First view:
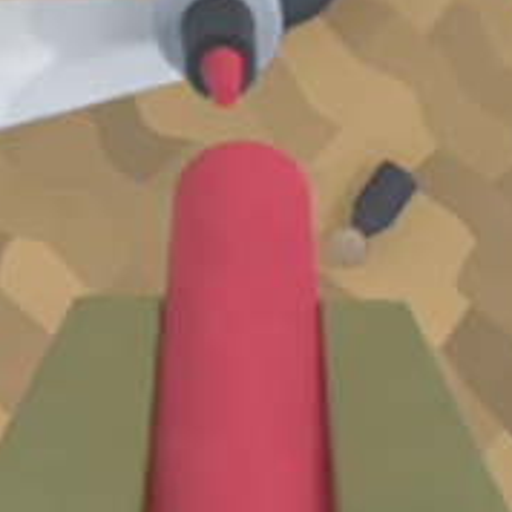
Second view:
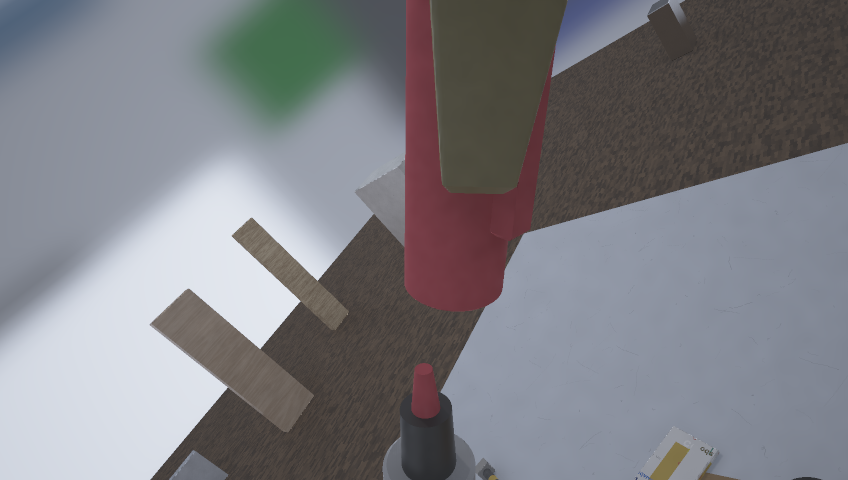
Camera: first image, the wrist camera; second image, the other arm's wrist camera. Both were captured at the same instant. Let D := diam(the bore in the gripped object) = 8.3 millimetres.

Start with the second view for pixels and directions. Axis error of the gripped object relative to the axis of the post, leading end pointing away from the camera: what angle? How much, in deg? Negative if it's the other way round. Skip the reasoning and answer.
3.4

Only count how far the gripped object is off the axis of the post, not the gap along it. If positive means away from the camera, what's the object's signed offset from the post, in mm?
+1 mm
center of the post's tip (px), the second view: (423, 368)
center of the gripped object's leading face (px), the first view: (241, 199)
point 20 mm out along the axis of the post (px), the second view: (415, 218)
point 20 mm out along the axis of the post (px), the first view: (235, 209)
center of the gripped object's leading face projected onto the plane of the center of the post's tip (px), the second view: (455, 362)
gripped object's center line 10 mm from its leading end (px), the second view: (457, 205)
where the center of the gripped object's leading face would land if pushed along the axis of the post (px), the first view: (235, 136)
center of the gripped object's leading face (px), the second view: (453, 284)
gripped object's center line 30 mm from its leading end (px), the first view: (238, 463)
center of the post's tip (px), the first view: (224, 95)
